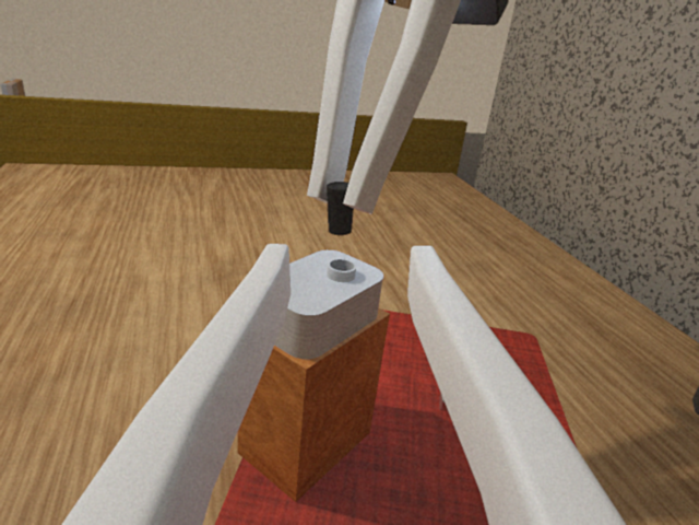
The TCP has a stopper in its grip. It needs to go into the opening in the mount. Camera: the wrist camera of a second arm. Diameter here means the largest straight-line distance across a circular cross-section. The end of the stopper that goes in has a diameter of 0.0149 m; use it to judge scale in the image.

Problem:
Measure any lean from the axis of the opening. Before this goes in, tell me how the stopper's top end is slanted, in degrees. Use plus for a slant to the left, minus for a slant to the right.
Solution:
+5°

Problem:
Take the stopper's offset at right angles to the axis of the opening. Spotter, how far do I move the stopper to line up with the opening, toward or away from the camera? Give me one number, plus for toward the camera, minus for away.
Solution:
-7 mm

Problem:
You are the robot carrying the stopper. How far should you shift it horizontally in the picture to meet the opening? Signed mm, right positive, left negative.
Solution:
+3 mm
